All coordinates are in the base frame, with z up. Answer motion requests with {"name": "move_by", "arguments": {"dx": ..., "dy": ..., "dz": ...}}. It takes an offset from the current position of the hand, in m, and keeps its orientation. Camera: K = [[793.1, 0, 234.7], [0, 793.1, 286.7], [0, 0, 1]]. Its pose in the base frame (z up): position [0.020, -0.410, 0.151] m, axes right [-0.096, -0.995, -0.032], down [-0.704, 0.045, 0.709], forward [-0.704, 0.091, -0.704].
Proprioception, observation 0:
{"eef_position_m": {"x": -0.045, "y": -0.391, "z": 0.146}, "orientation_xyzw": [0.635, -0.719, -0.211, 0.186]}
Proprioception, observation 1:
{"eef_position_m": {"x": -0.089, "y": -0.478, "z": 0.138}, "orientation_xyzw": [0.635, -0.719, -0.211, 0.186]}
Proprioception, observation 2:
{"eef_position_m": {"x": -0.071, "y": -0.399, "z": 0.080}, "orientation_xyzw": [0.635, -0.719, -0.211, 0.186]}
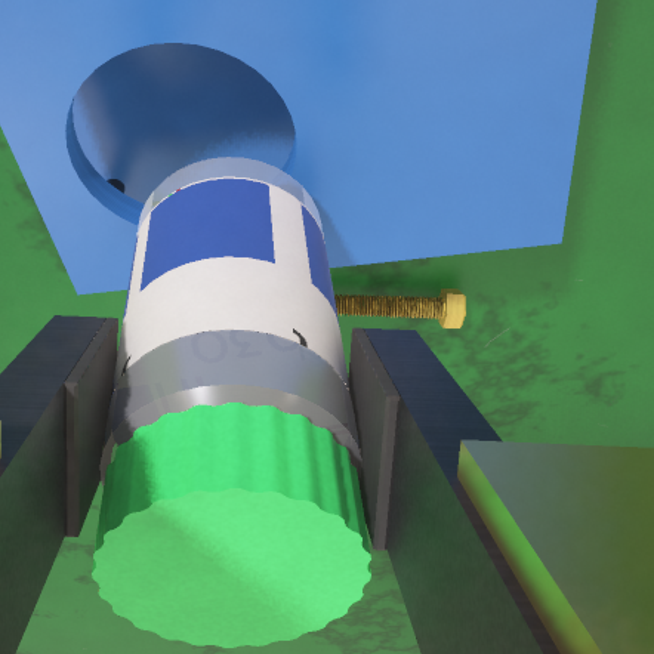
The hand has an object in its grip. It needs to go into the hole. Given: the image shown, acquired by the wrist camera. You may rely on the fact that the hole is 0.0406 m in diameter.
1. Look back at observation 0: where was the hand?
{"x": -0.045, "y": -0.391, "z": 0.146}
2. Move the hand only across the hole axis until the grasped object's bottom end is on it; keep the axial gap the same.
{"name": "move_by", "arguments": {"dx": 0.015, "dy": 0.007, "dz": 0.000}}
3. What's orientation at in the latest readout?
[0.635, -0.719, -0.211, 0.186]
